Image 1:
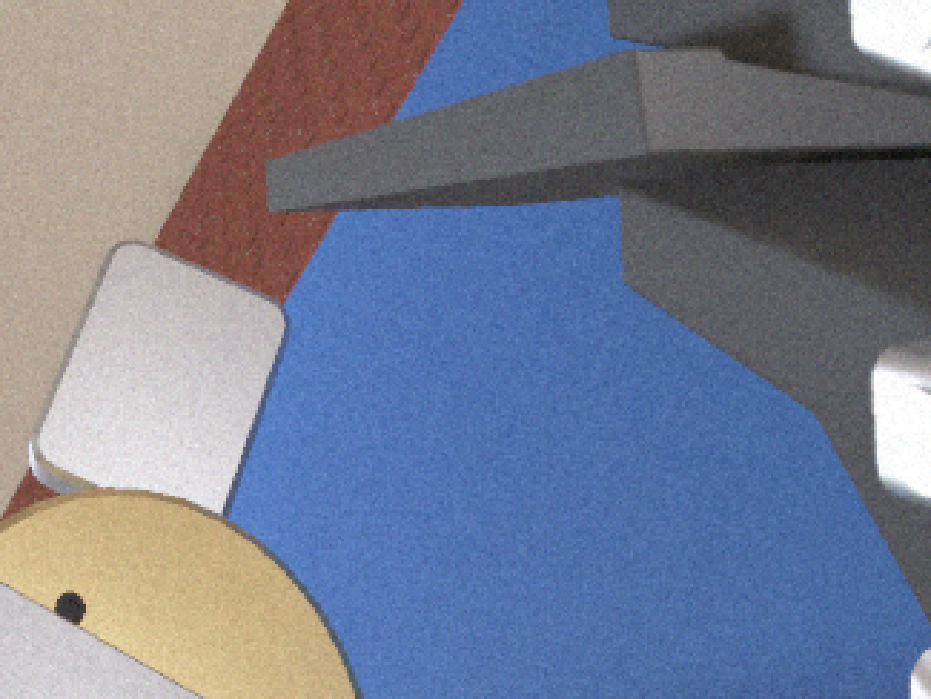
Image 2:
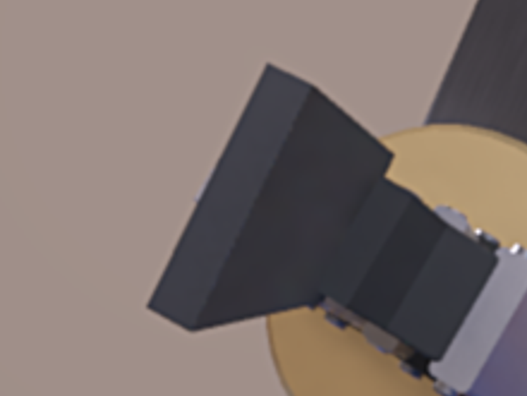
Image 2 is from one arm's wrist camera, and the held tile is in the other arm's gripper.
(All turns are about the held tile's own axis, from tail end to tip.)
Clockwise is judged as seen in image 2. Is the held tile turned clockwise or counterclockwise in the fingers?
counterclockwise
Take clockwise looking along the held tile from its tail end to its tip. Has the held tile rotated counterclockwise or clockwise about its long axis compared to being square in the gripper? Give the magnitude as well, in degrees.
clockwise, 3°
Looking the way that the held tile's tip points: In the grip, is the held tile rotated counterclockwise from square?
no
